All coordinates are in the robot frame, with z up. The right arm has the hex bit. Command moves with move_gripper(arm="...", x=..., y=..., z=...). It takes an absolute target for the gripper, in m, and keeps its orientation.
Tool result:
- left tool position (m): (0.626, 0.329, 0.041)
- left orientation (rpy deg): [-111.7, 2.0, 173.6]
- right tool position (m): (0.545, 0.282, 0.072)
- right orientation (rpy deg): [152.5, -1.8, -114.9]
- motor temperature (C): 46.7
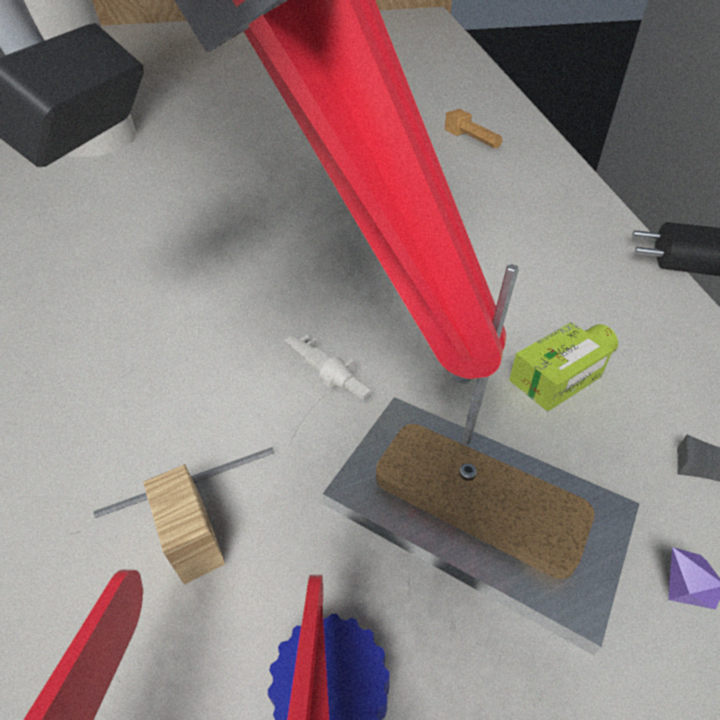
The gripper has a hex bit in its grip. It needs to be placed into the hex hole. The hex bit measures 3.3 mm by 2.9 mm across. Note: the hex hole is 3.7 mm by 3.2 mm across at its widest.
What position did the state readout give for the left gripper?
(0.626, 0.329, 0.041)
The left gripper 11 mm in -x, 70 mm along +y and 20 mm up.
move_gripper(arm="left", x=0.615, y=0.399, z=0.061)
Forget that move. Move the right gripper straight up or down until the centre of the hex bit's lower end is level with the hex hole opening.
move_gripper(arm="right", x=0.545, y=0.282, z=0.055)
